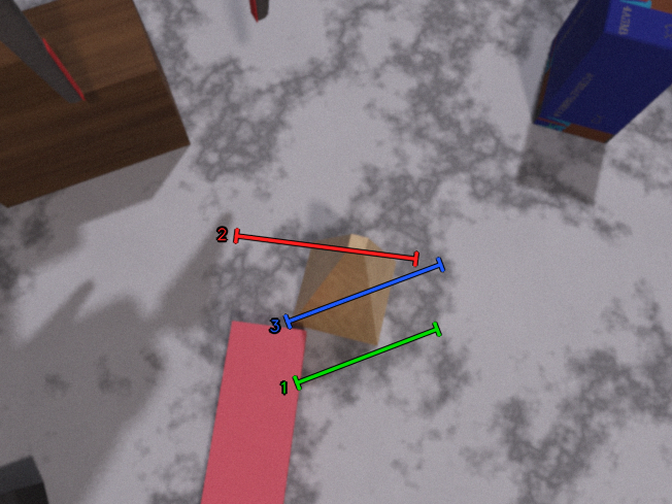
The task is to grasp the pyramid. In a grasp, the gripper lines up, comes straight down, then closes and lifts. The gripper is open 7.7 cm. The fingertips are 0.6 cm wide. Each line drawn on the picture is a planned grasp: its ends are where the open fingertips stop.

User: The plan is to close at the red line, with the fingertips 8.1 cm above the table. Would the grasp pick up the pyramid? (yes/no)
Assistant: yes
